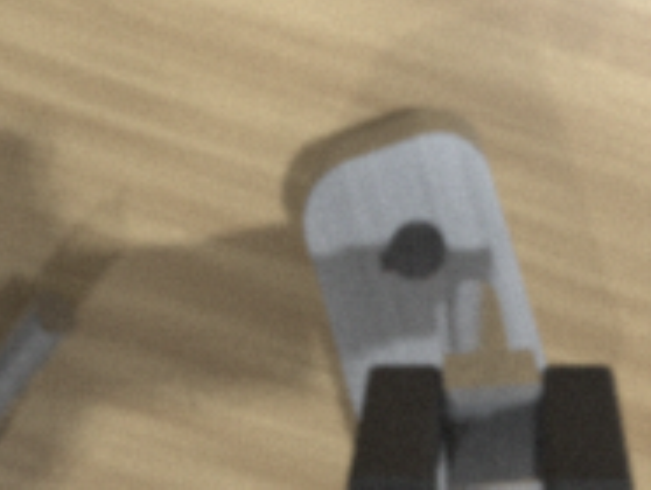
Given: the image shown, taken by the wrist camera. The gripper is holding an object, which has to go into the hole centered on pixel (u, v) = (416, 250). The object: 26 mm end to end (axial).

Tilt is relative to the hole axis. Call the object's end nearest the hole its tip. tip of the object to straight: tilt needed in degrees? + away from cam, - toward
+3°
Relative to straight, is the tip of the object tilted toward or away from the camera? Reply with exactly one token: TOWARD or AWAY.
TOWARD
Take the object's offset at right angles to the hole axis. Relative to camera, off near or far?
Far
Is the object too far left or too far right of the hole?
right
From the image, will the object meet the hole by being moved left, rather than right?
Yes
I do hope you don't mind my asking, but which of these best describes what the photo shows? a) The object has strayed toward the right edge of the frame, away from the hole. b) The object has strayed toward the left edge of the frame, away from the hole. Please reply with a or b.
a
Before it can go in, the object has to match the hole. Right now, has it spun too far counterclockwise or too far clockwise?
clockwise
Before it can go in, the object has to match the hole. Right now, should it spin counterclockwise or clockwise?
counterclockwise
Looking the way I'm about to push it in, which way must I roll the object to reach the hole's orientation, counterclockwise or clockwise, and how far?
Counterclockwise, 17°.
